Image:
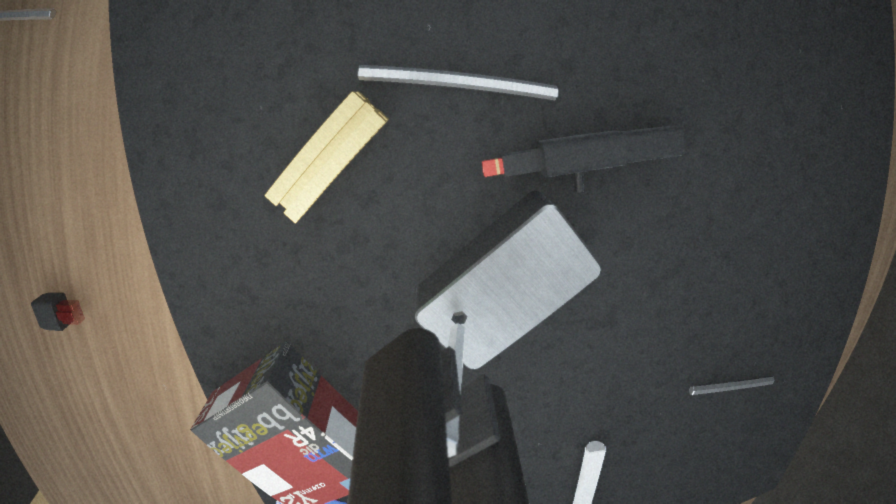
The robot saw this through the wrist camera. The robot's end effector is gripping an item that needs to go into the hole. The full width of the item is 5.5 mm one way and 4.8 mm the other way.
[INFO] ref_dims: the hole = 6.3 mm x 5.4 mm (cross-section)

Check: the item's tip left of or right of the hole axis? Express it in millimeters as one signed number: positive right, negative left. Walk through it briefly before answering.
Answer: Tip at [457, 330], hole at [459, 318]
Gap along the axis ≈ 7.5 mm
Pushed straight in, it lands at [456, 319]
Its miss has a component of 3.0 px left
Scale that way ≈ 2.73 px/mm
Offset = 3.0 / 2.73 = 1.1 mm
Final answer: -1.1

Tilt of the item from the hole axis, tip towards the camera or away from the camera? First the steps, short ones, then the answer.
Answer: Tip at [457, 330]
50 mm back along its center line: [450, 397]
If it were straight, that would be at [470, 432]
The difference has a component of 33.2 px towards the camera
At about 2.86 px/mm, that's 33.2 / 2.86 = 11.6 mm
Its back end leans asin(11.6 / 50) = 13° that way, so its tip points away from the camera
Final answer: Away

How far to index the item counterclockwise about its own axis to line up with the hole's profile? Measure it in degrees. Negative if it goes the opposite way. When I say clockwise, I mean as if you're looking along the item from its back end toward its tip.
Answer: -19

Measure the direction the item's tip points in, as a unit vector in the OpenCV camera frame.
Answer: [0.06, -0.15, 0.99]

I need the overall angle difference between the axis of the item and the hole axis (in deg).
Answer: 14
